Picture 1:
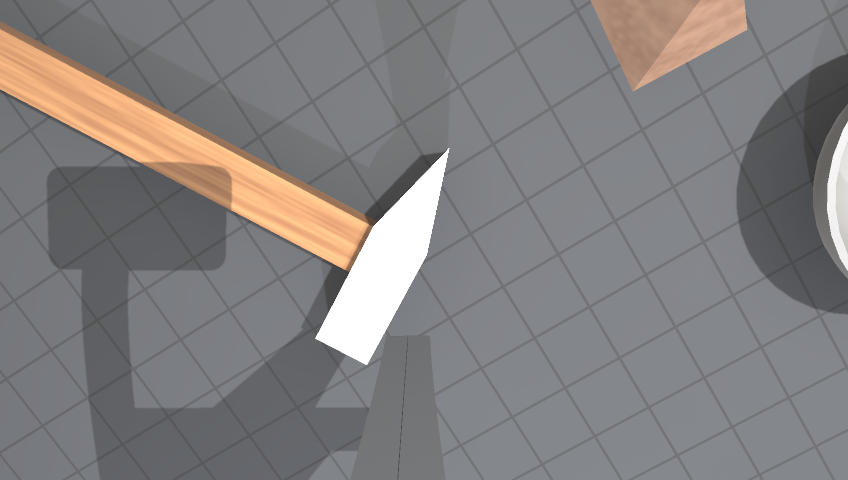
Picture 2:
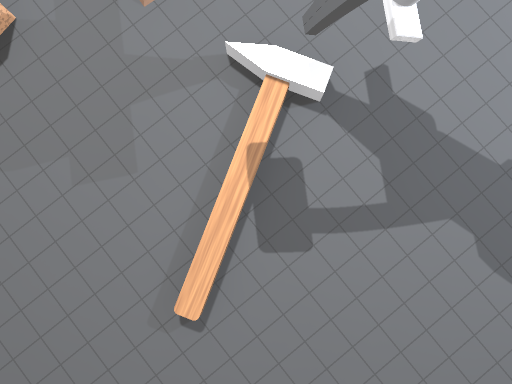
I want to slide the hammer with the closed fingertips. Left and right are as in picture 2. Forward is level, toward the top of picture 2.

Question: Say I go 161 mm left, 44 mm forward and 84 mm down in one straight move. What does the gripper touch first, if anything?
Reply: The table
